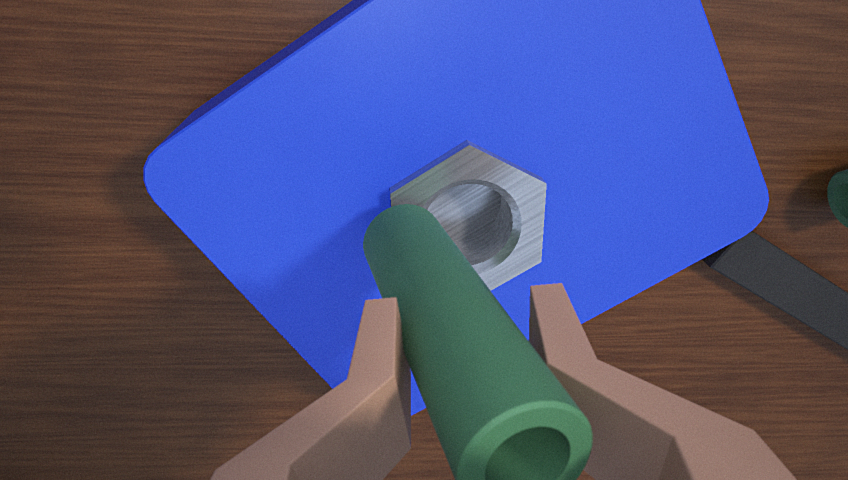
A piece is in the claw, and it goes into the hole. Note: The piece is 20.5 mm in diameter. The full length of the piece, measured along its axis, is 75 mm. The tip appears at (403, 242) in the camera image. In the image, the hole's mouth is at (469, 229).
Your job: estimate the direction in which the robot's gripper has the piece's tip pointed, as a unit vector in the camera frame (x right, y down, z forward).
[-0.26, -0.40, 0.88]
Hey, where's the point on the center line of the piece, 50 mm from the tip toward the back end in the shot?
(468, 357)
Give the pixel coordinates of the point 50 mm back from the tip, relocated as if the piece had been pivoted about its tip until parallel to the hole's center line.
(419, 372)
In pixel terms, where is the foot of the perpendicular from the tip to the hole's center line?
(470, 234)
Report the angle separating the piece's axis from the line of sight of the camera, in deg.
27.9 degrees
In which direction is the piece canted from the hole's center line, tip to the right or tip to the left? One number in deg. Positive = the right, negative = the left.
-10.3
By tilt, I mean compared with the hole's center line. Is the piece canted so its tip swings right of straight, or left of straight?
Left
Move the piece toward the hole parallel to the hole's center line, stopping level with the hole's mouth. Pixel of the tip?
(402, 236)
